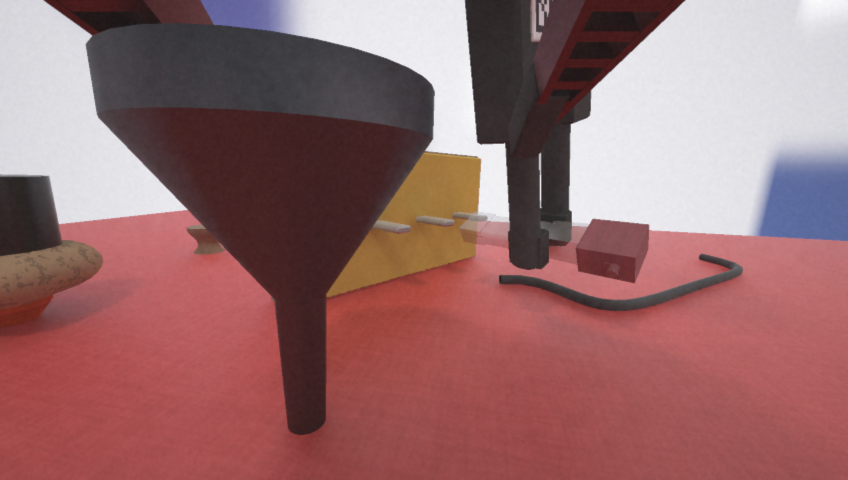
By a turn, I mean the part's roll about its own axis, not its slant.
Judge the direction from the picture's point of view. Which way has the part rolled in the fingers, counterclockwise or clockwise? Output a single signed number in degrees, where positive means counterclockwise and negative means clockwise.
16.3
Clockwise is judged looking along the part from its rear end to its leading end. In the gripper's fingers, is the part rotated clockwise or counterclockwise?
Counterclockwise
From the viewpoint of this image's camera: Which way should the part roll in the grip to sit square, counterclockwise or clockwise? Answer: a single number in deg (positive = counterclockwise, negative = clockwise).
-16.3
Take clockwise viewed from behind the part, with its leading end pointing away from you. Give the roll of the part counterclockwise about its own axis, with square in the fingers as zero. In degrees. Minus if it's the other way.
16.3
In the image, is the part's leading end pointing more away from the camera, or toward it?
Away
